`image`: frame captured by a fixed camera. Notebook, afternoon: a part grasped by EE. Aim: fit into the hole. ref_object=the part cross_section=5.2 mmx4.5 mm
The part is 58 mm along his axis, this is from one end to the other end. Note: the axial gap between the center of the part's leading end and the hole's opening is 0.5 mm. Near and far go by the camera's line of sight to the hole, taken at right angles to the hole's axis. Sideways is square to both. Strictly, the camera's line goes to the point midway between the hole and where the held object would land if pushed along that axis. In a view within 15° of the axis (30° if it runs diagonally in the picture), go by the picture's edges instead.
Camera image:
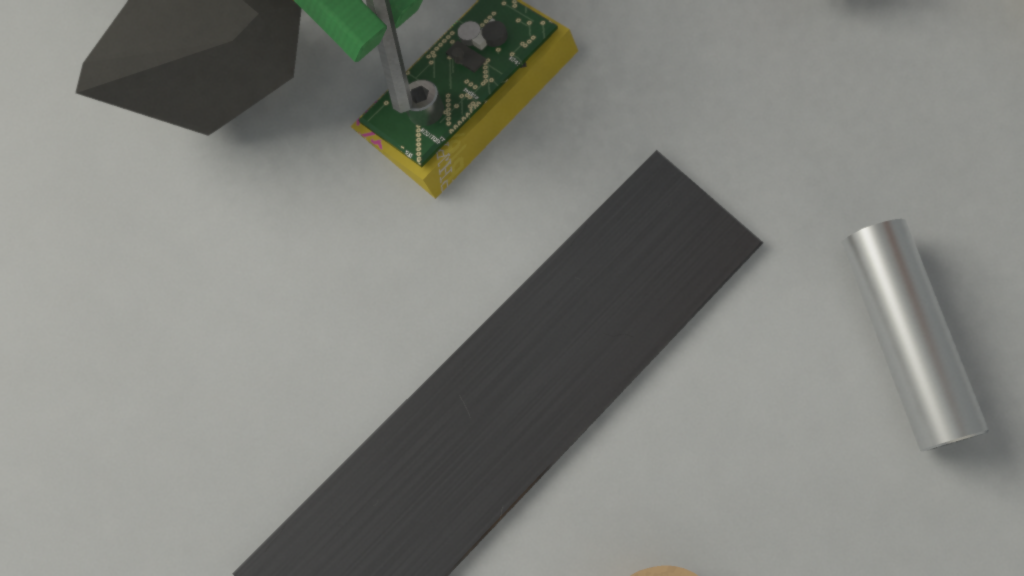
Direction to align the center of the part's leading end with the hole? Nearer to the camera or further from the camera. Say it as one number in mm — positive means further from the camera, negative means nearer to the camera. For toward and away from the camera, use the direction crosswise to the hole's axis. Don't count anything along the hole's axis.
1.7

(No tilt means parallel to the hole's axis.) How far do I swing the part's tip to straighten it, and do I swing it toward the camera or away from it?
4°, away from the camera

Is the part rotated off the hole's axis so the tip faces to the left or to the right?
Left

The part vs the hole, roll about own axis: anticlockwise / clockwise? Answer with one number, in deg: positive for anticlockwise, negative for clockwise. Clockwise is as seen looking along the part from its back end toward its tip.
4
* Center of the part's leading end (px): (403, 106)
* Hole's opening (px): (418, 94)
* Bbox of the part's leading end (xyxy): [393, 98, 412, 113]
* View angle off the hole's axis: 39°
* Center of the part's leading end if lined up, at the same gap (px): (418, 93)
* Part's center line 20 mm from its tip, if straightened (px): (379, 57)
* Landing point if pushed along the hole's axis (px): (403, 107)
